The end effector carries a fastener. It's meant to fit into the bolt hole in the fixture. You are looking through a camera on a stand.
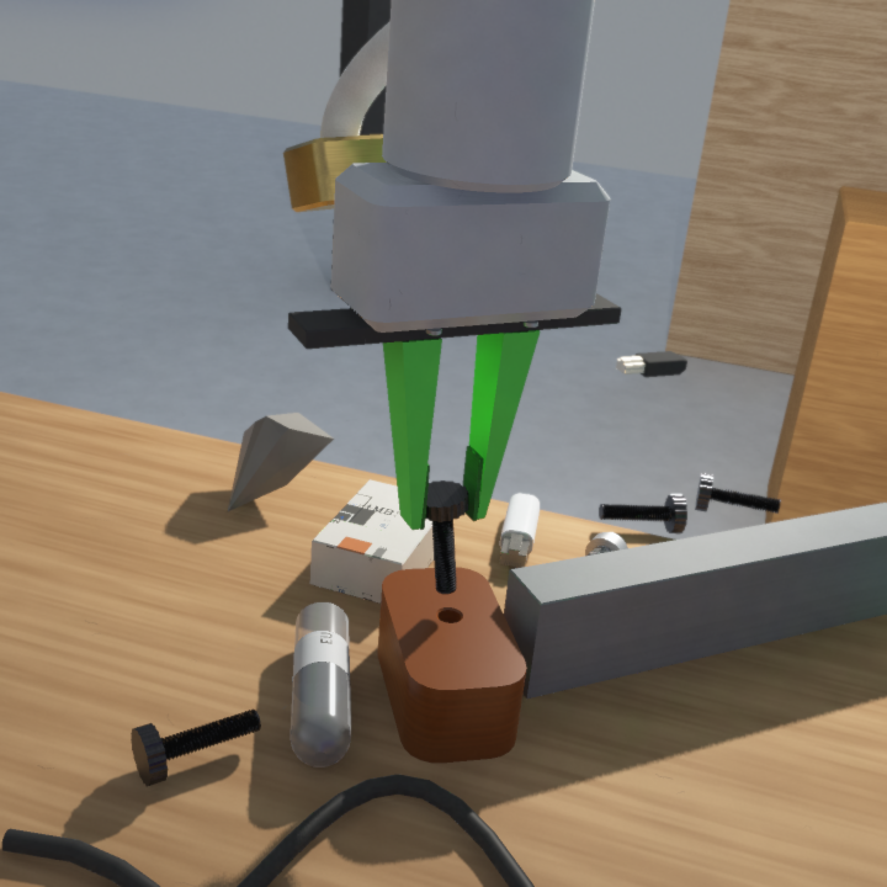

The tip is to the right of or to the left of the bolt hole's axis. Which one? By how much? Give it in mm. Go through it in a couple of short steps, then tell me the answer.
Tip at (446, 588), bolt hole at (449, 615)
Gap along the axis ≈ 8.5 mm
Pushed straight in, it lands at (444, 607)
Its miss has a component of 6.1 px to the left
Scale that way ≈ 2.7 px/mm
Offset = 6.1 / 2.7 = 2.3 mm
So: left, 2.3 mm
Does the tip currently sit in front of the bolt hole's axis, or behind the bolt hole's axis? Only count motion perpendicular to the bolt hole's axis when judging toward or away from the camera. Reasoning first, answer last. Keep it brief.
Tip at (446, 588), bolt hole at (449, 615)
Gap along the axis ≈ 8.5 mm
Pushed straight in, it lands at (444, 607)
Its miss has a component of 6.6 px away from the viewer
Scale that way ≈ 1.54 px/mm
Offset = 6.6 / 1.54 = 4.3 mm
So: behind
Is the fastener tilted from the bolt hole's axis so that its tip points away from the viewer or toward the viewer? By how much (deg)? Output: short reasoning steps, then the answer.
Tip at (446, 588)
30 mm back along its center line: (442, 519)
If it were straight, that would be at (453, 518)
The difference has a component of 1.6 px toward the viewer
At about 1.39 px/mm, that's 1.6 / 1.39 = 1.2 mm
Its back end leans asin(1.2 / 30) = 2° that way, so its tip points away from the viewer
So: away, 2°
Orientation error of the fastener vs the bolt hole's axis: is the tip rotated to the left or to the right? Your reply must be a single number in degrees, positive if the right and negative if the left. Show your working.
Tip at (446, 588)
30 mm back along its center line: (442, 519)
If it were straight, that would be at (453, 518)
The difference has a component of 10.6 px to the left
At about 2.8 px/mm, that's 10.6 / 2.8 = 3.8 mm
Its back end leans asin(3.8 / 30) = 7° that way, so its tip points to the right
So: 7
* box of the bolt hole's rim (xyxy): [437, 608, 461, 622]
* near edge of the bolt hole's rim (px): (448, 621)
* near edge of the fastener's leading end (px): (445, 594)
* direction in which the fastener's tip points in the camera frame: [0.04, 0.89, 0.46]
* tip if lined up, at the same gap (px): (451, 595)
